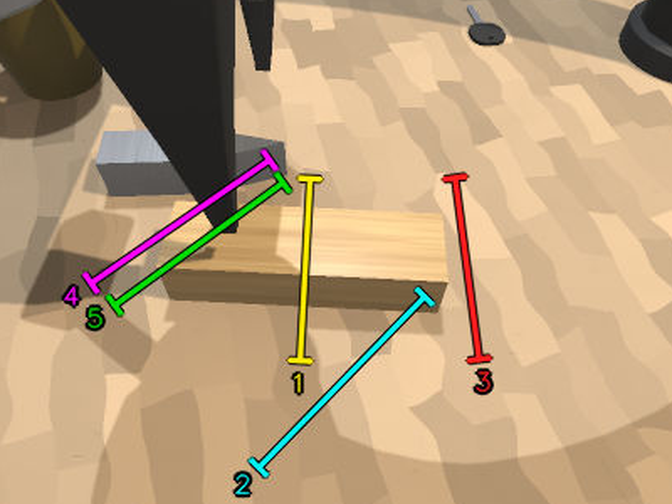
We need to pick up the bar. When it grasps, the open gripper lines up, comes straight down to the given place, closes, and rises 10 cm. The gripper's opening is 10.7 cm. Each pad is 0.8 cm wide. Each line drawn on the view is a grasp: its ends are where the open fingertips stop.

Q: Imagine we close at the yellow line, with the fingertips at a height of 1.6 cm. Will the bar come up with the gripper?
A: Yes.
